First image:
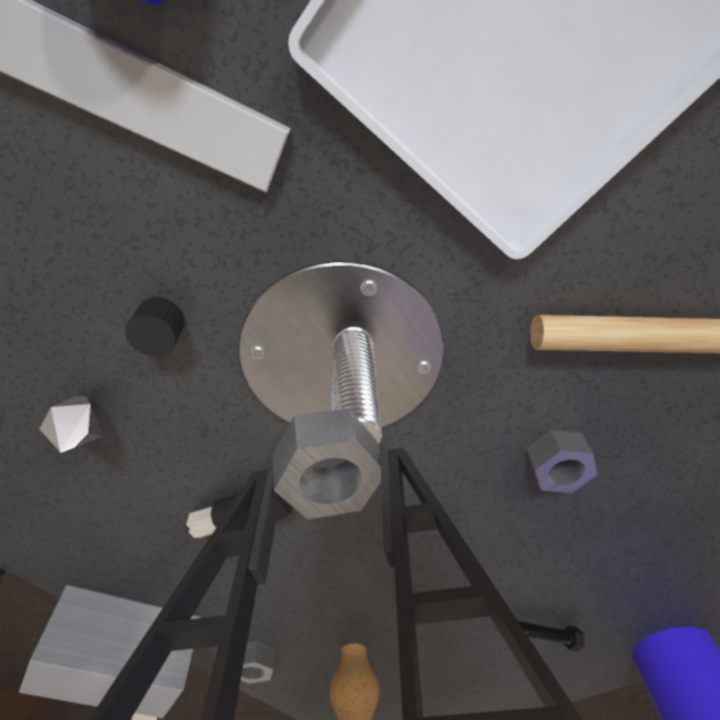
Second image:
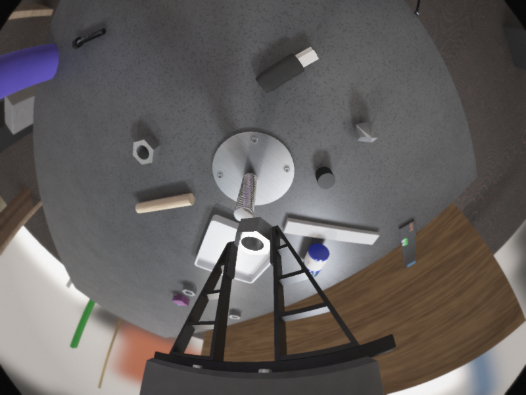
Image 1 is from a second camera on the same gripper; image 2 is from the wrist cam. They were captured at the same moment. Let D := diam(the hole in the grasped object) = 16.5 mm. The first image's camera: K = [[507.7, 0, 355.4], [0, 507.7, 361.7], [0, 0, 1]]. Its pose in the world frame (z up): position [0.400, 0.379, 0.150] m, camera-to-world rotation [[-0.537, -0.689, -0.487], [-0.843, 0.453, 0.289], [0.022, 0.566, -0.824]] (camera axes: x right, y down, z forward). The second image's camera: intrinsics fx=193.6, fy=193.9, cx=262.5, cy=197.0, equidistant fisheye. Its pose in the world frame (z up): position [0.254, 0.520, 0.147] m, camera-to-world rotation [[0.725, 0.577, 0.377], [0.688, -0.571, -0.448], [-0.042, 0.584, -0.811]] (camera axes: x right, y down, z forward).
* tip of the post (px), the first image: [356, 438]
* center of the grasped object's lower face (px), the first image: [325, 446]
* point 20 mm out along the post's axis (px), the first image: [358, 488]
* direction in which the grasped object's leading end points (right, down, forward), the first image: [-0.16, -0.53, 0.83]
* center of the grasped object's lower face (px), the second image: [256, 229]
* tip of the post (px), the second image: [243, 215]
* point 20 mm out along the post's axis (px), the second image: [240, 233]
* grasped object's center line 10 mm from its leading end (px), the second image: [253, 240]
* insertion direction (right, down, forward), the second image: [0.04, -0.58, 0.81]
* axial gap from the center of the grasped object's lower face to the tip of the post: 10.6 mm
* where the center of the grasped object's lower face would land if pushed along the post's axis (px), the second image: [257, 220]
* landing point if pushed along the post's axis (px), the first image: [326, 421]

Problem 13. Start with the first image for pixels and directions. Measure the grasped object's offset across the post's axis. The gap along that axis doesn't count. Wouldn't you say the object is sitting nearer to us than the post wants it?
Yes

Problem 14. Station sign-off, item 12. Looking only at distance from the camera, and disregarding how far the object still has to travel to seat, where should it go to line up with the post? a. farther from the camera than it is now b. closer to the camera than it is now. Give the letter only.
a

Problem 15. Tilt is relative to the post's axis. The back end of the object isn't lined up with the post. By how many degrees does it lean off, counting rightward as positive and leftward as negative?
+8.0°

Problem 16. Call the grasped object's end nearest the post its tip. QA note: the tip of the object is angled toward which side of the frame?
Left

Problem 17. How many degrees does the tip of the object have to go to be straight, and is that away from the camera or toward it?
2.0°, toward the camera

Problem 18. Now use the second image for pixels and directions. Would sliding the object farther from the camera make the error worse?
Yes

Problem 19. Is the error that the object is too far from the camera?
Yes
